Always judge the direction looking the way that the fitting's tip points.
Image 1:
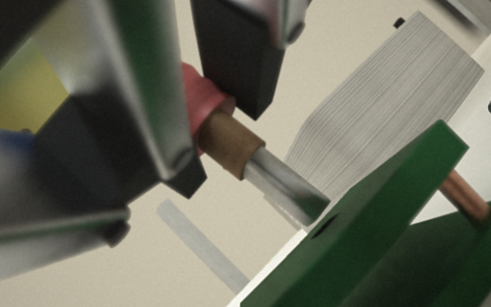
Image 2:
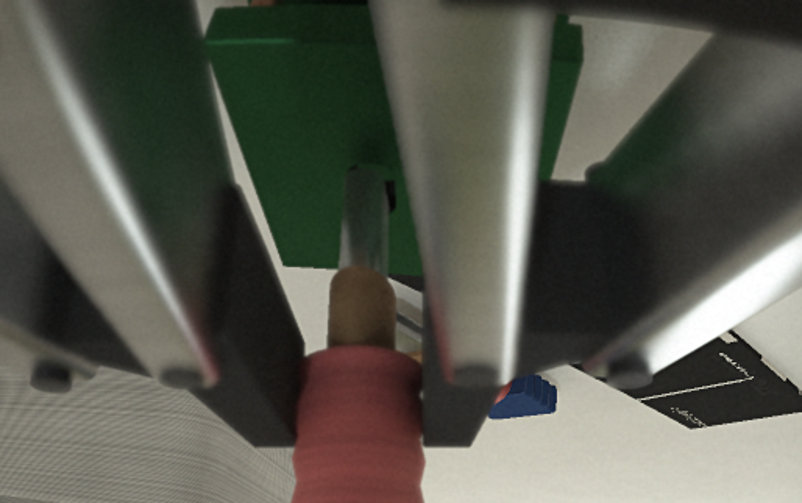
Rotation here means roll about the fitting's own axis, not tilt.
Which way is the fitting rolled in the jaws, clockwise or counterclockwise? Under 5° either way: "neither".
neither
